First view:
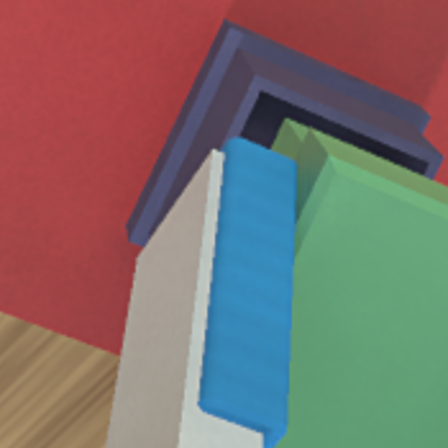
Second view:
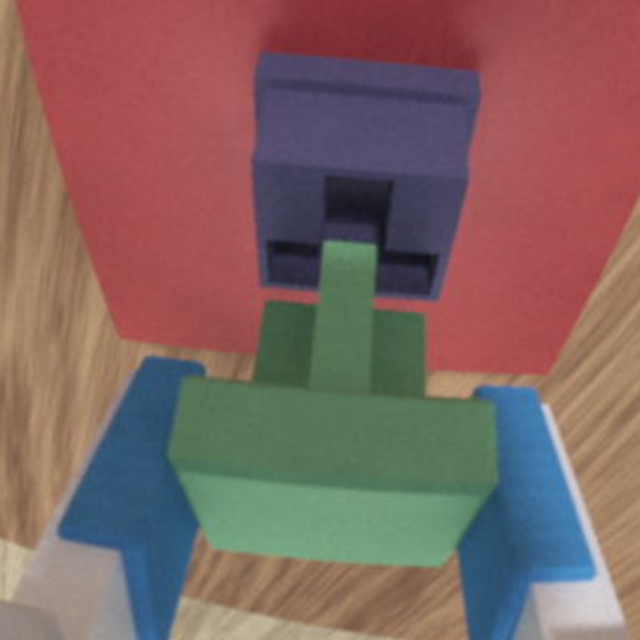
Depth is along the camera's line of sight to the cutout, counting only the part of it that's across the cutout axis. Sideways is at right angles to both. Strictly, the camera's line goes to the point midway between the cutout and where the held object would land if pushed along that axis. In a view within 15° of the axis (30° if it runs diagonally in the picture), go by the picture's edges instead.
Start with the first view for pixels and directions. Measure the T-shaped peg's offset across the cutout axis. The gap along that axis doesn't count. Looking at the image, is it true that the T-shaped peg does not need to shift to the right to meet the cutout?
Yes
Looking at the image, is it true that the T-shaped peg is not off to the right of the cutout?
No
